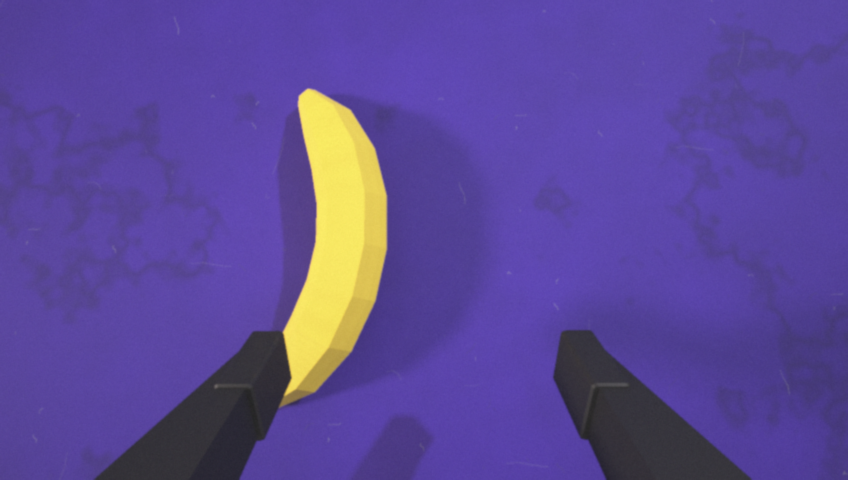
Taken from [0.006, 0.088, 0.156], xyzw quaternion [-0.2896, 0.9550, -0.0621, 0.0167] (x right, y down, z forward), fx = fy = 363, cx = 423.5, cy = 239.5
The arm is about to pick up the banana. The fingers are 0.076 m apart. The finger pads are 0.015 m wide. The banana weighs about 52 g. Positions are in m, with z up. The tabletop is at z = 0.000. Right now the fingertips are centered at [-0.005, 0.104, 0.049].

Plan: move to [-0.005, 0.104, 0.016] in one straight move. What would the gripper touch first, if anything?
The banana
